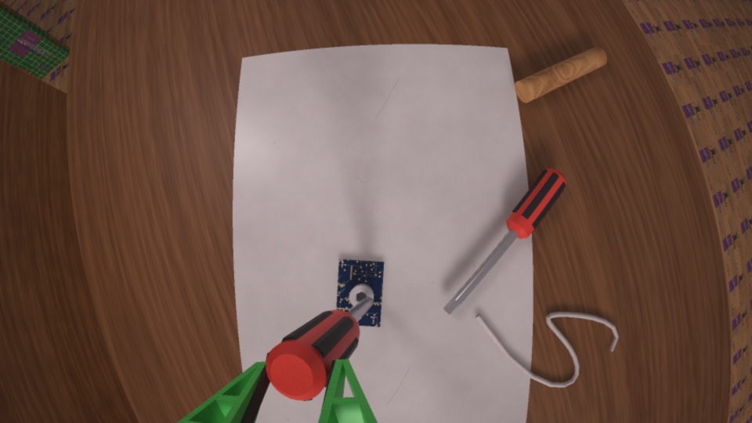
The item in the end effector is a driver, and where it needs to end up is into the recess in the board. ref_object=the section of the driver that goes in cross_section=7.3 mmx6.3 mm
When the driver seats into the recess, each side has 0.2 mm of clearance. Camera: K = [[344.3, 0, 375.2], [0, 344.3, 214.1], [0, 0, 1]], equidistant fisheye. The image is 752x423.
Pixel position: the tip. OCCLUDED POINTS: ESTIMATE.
(368, 301)

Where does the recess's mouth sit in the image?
(361, 297)

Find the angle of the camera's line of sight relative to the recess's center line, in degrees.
9.6°

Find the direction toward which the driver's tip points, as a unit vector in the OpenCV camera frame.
[0.16, 0.07, 0.99]

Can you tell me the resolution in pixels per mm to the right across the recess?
1.5

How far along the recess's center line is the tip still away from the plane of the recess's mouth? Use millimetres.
Hard to tell from nearly end-on: probably 0 to 10 mm. A look from the side would help.

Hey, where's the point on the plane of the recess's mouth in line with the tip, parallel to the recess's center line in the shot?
(368, 300)

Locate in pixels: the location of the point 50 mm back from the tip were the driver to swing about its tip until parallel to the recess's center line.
(365, 318)

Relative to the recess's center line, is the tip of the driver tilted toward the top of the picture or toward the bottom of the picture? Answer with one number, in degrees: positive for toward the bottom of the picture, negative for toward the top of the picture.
-0.7

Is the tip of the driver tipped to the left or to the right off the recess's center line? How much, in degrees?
Right, 8.3°

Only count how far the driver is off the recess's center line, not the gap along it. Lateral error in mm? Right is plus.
4.6 mm

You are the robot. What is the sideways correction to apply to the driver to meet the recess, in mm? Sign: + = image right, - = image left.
-4.6 mm

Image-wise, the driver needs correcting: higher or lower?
Higher

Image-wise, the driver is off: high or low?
Low

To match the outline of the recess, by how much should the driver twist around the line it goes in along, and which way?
Clockwise, 10.9°.

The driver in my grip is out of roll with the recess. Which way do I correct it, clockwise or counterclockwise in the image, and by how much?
Clockwise, by 10.9°.
